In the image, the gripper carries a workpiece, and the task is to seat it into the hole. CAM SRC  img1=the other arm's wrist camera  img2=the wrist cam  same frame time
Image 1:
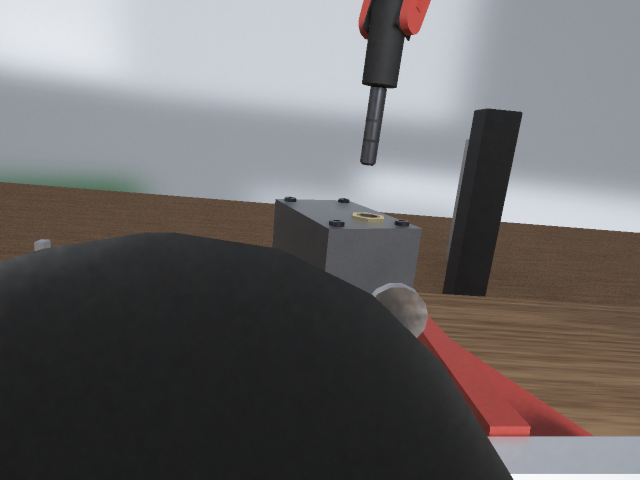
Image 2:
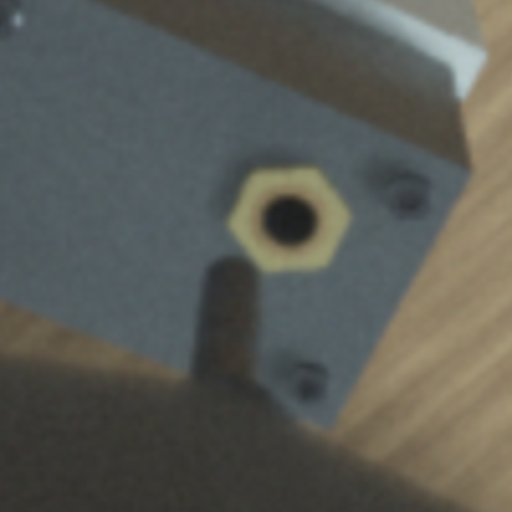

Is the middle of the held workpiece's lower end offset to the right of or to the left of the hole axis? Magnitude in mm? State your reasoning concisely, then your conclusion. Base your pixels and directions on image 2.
Leading end at [233, 279], hole at [289, 221]
Gap along the axis ≈ 19.6 mm
Pushed straight in, it lands at [247, 202]
Its miss has a component of 44.7 px left
Scale that way ≈ 8.7 px/mm
Offset = 44.7 / 8.7 = 5.1 mm
So: left, 5.1 mm

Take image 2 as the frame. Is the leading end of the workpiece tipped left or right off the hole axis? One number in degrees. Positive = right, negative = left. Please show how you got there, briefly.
Leading end at [233, 279]
20 mm back along its center line: [224, 379]
If it were straight, that would be at [215, 379]
The difference has a component of 8.3 px right
At about 11.2 px/mm, that's 8.3 / 11.2 = 0.7 mm
Its tail end leans asin(0.7 / 20) = 2° that way, so its leading end points left
So: -2
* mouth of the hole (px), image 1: [368, 215]
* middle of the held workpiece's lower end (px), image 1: [367, 164]
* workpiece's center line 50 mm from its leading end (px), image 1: [387, 27]
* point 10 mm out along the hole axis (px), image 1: [371, 190]
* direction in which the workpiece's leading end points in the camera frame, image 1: [-0.12, 0.96, 0.27]
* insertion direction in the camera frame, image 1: [-0.09, 0.97, 0.24]
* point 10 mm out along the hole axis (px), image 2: [285, 258]
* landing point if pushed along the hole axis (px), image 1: [361, 213]

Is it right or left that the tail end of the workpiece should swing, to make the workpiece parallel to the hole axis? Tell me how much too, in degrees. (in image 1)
left, 2°

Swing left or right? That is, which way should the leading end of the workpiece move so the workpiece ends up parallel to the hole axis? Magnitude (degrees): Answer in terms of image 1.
right, 2°
